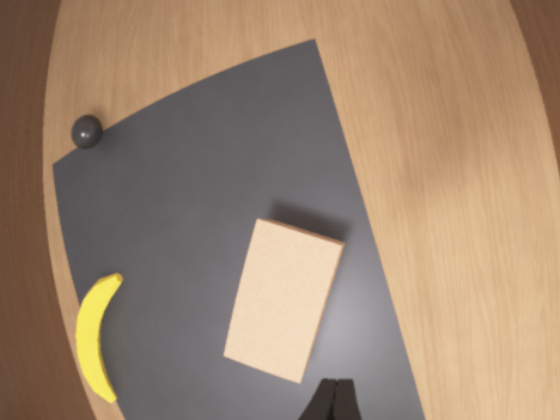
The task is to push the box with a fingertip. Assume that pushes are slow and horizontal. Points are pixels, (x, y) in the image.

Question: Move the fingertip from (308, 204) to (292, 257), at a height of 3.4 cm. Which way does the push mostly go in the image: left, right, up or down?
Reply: down

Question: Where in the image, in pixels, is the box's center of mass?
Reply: (283, 299)

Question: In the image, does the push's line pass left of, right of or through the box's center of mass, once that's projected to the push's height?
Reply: Through it

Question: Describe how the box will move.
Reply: It slides along with almost no turn.
